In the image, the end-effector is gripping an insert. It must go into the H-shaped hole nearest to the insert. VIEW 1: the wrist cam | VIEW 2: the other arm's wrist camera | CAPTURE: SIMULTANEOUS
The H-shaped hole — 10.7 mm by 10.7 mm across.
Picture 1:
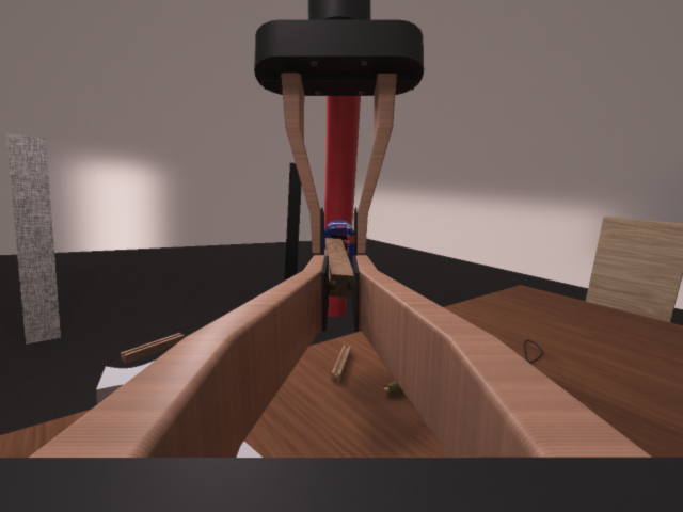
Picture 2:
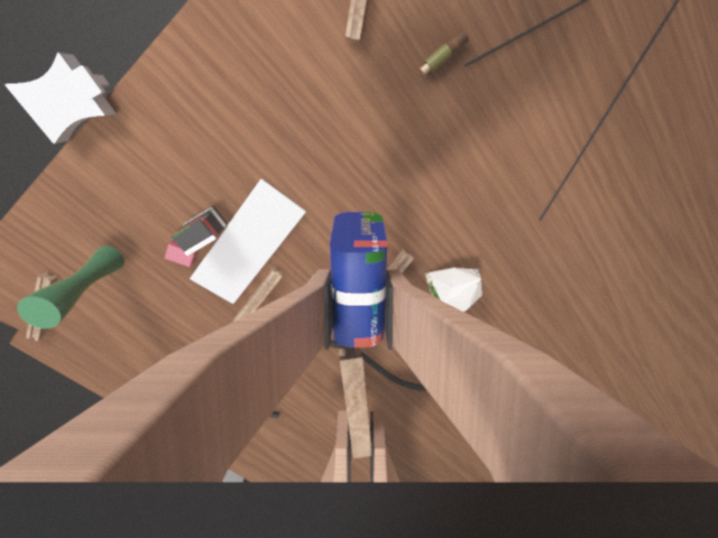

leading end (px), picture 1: (332, 246)
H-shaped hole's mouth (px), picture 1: (338, 243)
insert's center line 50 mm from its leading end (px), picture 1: (338, 270)
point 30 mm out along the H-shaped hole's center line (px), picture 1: (338, 251)
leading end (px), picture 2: (350, 351)
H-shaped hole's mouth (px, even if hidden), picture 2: (358, 331)
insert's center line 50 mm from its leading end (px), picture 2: (358, 422)
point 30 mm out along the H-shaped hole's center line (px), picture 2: (358, 383)
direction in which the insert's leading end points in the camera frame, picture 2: [-0.07, -0.86, -0.50]
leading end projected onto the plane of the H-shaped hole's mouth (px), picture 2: (349, 331)
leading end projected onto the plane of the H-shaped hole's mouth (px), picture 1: (333, 243)

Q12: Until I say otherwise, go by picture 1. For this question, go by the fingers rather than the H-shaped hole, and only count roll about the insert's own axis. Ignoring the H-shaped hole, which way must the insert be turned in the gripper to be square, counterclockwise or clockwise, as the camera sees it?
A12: It must be turned counterclockwise in the gripper.

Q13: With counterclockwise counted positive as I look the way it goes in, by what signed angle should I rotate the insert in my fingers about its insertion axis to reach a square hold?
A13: 6.3°

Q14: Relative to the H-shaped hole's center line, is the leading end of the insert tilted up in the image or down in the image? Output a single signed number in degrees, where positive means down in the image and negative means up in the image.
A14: -3.3

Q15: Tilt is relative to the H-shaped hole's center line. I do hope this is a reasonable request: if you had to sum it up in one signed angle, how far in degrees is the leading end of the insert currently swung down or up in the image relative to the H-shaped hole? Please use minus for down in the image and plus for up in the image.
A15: +3.3°

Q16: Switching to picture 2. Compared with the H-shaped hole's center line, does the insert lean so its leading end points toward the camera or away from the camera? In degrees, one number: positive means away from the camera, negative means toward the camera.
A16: -3.3

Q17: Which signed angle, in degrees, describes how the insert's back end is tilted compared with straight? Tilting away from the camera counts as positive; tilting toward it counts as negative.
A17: +3.3°
